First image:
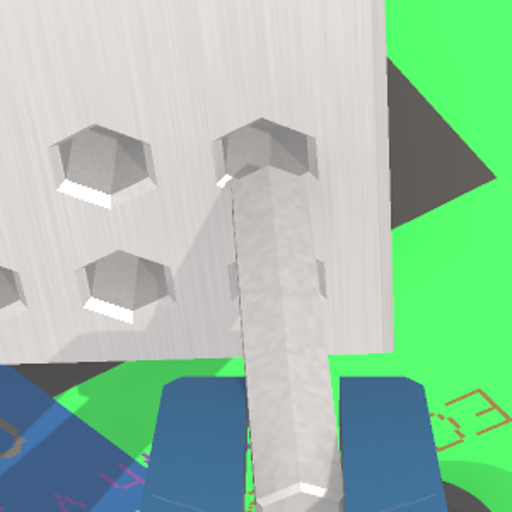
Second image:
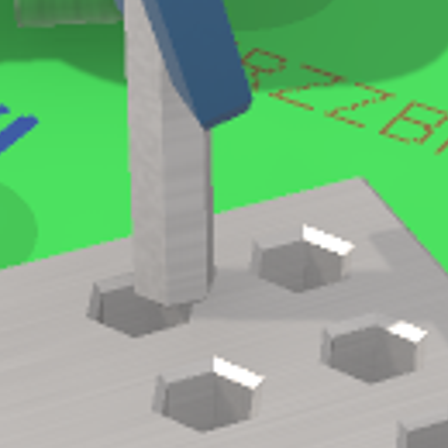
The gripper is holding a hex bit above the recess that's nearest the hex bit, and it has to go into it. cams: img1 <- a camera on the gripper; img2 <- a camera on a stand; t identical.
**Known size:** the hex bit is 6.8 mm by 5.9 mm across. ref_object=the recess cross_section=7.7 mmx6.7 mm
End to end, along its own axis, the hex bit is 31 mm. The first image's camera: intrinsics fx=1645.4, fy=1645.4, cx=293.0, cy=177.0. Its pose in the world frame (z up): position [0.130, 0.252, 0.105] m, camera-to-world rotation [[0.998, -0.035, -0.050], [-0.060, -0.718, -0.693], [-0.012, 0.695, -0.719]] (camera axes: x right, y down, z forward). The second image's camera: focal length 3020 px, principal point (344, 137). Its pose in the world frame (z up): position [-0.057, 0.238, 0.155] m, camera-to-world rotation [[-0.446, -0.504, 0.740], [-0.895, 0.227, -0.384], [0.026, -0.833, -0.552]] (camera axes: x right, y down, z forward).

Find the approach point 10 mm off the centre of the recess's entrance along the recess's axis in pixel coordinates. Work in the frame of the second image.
(139, 199)
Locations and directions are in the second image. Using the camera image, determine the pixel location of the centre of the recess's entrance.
(141, 302)
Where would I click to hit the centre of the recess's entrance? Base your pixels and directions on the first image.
(265, 161)
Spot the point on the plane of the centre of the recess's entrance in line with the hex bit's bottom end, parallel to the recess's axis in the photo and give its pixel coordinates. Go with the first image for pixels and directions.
(268, 188)
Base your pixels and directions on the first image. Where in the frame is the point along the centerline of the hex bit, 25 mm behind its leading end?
(293, 447)
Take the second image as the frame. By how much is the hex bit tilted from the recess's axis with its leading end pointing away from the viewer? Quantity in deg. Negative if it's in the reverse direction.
-5
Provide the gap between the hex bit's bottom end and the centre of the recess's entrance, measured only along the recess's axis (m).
0.0004 m
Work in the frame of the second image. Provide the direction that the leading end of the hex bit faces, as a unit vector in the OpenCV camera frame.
[0.00, 0.88, 0.47]
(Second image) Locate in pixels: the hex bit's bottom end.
(174, 288)
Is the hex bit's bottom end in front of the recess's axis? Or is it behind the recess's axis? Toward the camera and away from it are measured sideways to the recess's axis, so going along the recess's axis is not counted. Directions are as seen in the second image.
behind
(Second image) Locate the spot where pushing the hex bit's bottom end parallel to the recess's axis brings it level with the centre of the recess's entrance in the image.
(174, 292)
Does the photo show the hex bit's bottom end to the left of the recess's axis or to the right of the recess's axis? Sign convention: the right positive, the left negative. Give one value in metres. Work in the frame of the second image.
+0.0027
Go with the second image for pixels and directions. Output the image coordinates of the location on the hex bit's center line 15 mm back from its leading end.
(170, 123)
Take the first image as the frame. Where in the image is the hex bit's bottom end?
(268, 192)
